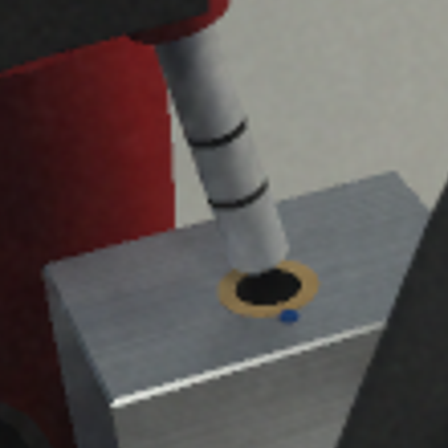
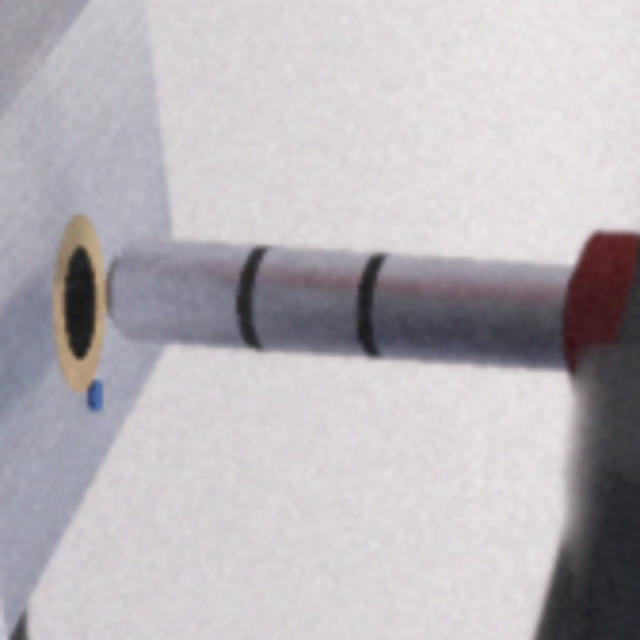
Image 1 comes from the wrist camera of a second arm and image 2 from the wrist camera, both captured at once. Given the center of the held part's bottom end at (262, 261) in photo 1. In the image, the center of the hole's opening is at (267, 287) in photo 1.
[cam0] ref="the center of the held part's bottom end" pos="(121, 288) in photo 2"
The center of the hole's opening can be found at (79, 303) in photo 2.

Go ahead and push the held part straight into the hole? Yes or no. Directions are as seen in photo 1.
No. Tilt the held part's back end 11 degrees to the right, pivoting on its leading end. Move the held part 0.9 mm nearer to the camera. Then guide it straight in.
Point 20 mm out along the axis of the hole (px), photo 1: (250, 119)
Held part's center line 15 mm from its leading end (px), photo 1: (220, 143)
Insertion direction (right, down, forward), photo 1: [-0.01, 0.84, 0.55]
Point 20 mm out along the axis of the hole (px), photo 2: (406, 305)
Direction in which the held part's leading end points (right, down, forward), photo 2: [-0.97, -0.06, 0.25]
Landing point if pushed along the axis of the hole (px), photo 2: (77, 288)
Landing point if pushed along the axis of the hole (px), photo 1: (264, 282)

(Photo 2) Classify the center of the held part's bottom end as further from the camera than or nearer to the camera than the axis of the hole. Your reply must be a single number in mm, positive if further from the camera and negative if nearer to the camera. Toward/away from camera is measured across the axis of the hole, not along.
-0.4

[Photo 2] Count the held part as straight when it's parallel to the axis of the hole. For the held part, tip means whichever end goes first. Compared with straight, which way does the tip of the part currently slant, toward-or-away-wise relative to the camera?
Away from the camera
